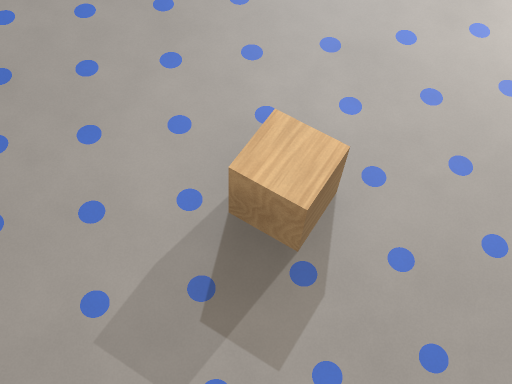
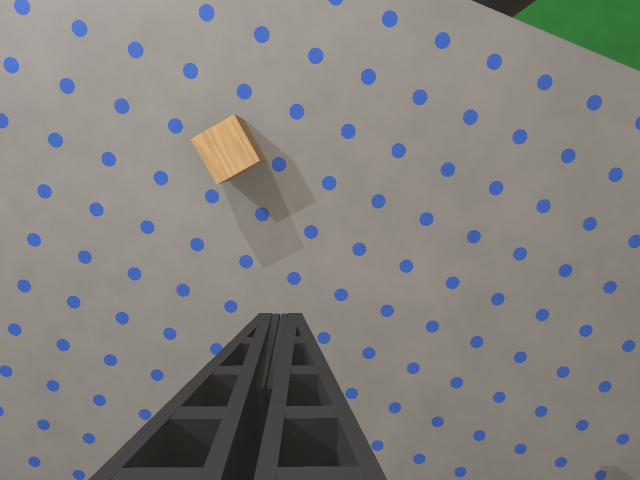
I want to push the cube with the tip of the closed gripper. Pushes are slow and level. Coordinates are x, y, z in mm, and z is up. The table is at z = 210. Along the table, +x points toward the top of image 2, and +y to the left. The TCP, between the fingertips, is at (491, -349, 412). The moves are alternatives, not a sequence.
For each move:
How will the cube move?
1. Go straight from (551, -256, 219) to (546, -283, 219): It slides, and turns clockwise by about 10° (seen from above).
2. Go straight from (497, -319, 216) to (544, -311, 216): It slides, and turns counterclockwise by about 25° (seen from above).
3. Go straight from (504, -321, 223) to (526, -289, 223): It slides, and turns clockwise by about 30° (seen from above).
